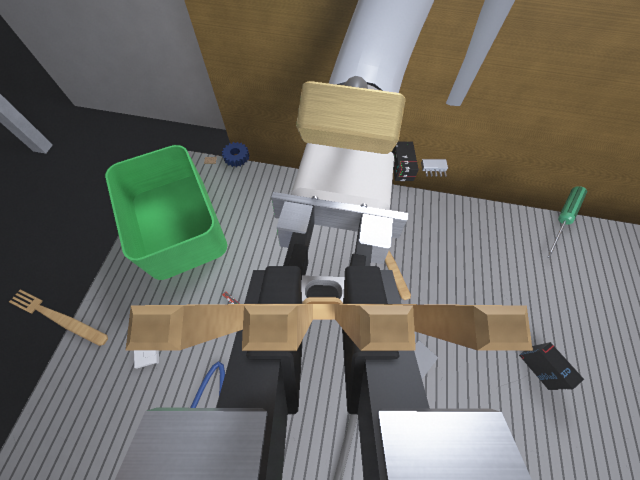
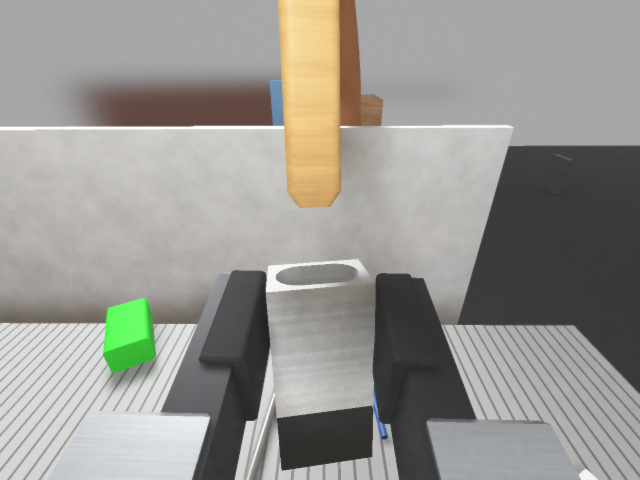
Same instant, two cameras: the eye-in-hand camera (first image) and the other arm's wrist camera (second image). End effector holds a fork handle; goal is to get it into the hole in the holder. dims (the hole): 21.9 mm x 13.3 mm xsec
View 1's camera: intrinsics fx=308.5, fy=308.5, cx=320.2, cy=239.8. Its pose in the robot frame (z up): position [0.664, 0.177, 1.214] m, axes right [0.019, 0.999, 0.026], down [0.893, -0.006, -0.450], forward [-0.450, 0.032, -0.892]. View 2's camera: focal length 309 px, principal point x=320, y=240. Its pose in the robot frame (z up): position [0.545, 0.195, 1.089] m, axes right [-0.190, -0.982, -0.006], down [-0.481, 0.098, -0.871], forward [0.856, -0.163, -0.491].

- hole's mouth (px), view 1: x=323, y=291
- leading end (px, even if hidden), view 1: x=322, y=305
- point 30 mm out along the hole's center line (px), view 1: x=324, y=287
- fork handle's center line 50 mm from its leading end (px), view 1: x=322, y=306
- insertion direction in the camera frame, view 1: [-0.01, 0.23, 0.97]
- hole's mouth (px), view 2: x=317, y=273
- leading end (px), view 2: x=314, y=206
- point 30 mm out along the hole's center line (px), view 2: x=313, y=154
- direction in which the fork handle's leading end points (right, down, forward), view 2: [0.02, 0.97, 0.24]
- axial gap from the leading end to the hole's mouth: 16.3 mm
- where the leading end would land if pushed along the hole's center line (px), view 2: x=316, y=262
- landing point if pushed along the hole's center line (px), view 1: x=321, y=306
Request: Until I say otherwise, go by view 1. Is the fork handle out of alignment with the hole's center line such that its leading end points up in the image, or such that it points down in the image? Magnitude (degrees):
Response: up, 2°
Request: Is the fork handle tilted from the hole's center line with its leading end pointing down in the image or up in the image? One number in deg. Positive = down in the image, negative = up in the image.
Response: -2
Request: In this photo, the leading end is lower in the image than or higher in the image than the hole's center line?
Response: lower
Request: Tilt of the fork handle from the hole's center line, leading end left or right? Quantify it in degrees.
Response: right, 1°
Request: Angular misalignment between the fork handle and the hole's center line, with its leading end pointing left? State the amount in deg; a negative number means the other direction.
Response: -1
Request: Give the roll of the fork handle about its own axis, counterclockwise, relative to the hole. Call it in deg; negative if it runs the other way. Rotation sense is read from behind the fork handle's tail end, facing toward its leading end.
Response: 2
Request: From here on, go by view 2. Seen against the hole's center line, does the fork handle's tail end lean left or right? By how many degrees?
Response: right, 1°
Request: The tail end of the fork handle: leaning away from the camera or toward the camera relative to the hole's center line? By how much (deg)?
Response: away, 2°
